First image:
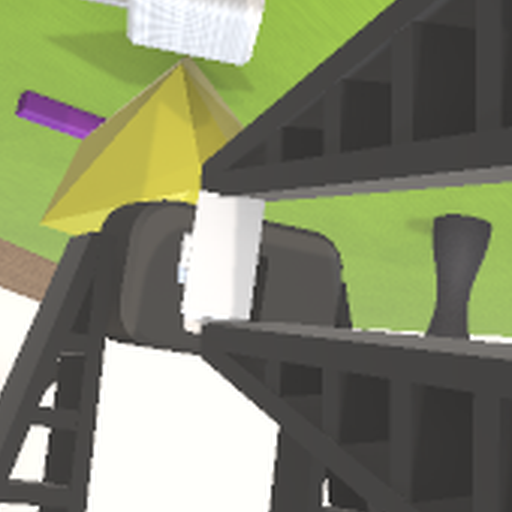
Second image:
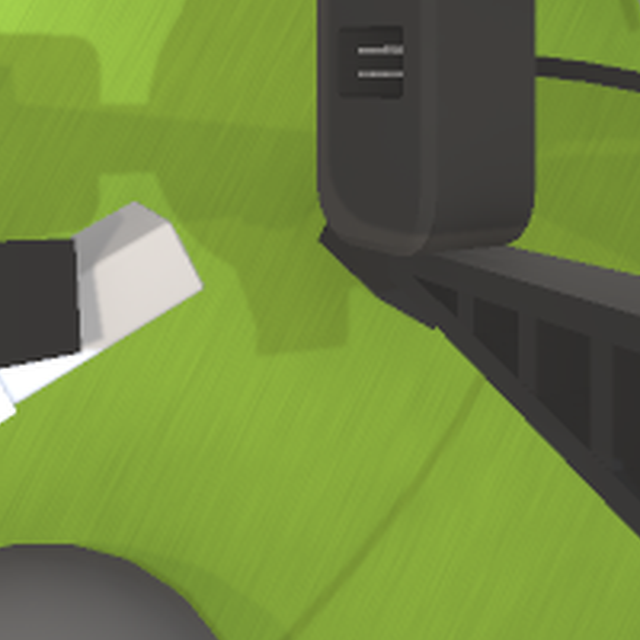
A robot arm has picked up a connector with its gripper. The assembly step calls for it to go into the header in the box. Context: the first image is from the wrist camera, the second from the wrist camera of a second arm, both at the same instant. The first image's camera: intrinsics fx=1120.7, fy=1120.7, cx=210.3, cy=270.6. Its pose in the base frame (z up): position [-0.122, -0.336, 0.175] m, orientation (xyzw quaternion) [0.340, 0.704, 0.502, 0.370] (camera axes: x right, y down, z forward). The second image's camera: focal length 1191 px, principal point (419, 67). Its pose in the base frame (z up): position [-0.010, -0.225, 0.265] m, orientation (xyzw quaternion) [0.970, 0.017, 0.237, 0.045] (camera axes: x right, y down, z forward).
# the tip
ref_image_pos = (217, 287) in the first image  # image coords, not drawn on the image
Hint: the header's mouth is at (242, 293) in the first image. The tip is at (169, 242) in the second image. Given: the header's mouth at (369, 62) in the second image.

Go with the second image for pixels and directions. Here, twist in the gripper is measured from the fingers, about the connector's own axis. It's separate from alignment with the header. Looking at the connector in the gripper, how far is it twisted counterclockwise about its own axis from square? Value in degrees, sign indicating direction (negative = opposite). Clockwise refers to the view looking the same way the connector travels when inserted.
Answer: -8
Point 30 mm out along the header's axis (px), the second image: (135, 61)

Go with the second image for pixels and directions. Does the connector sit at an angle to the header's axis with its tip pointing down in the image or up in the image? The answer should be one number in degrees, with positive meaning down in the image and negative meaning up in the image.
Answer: -27

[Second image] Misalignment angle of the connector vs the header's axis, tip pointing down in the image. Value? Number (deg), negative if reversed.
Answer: -27
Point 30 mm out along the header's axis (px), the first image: (335, 299)
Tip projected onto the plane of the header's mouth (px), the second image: (375, 224)
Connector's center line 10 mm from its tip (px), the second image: (86, 290)

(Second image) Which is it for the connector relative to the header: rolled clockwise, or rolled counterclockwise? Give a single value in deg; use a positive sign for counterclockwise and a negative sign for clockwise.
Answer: -1
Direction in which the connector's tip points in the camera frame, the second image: [0.80, -0.46, 0.39]
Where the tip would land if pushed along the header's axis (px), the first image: (144, 283)
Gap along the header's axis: 0.0267 m

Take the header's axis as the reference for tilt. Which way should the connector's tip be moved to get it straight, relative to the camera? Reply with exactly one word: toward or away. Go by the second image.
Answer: away

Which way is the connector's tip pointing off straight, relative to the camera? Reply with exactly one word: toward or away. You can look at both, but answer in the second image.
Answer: toward
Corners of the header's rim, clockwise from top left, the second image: (337, 28), (403, 24), (403, 99), (337, 96)
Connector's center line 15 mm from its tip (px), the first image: (221, 267)

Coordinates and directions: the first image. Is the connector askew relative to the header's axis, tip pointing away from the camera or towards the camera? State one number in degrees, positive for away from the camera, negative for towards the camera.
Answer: 27

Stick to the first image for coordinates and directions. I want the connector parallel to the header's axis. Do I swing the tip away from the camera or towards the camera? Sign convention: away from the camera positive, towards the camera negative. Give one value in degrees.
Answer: -27

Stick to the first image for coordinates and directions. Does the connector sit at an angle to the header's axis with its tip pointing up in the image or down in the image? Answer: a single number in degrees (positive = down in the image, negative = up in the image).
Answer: 11
